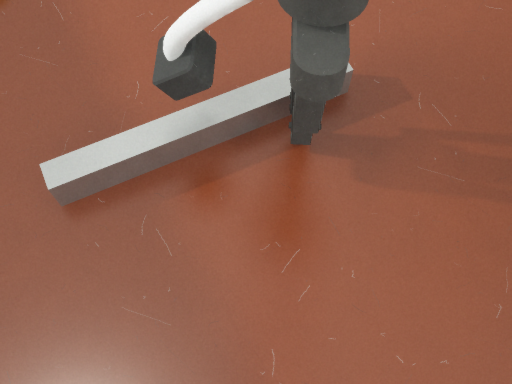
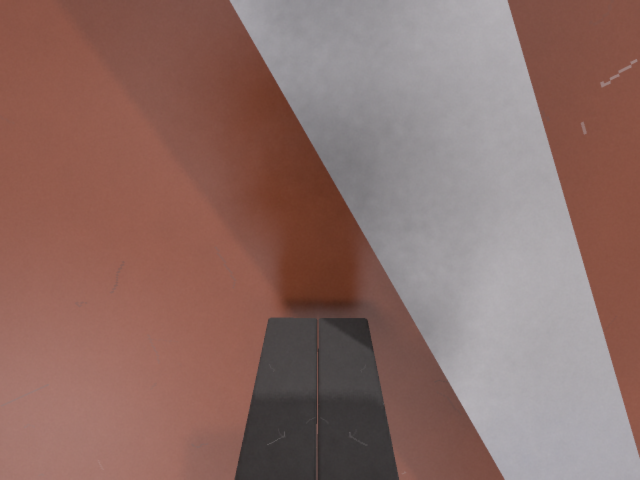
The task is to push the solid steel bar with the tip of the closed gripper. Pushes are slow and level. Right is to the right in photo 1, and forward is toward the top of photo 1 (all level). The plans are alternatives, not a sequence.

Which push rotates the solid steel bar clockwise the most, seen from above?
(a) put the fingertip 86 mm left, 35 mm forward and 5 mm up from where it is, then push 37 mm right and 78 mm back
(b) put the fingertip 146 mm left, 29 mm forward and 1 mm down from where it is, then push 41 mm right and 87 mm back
(a)
